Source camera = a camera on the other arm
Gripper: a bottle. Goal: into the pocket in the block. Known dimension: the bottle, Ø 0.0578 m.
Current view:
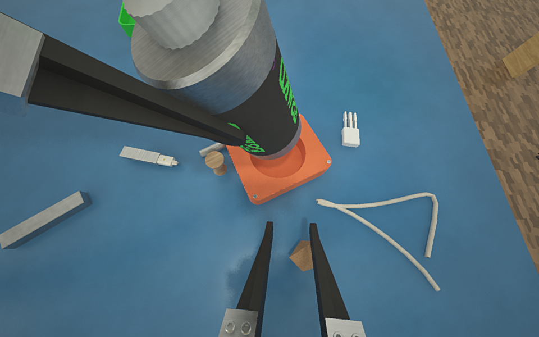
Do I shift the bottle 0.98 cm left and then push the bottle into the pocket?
No. That move goes the wrong way. Swing the bottle's rear end 18° right and 12° to the far side, pivoting on its bottom. Move the bottle 0.98 cm right. Then guide it straight in.
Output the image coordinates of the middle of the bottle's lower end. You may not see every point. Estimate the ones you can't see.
[270, 130]
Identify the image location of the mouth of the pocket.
[277, 151]
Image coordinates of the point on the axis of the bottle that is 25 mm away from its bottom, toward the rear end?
[261, 118]
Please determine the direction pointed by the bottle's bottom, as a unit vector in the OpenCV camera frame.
[0.29, 0.20, 0.94]
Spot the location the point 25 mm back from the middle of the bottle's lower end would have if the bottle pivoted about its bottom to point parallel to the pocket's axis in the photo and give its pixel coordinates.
[271, 112]
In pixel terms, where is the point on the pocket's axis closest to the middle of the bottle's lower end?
[280, 133]
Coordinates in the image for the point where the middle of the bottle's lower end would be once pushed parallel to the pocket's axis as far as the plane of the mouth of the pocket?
[269, 148]
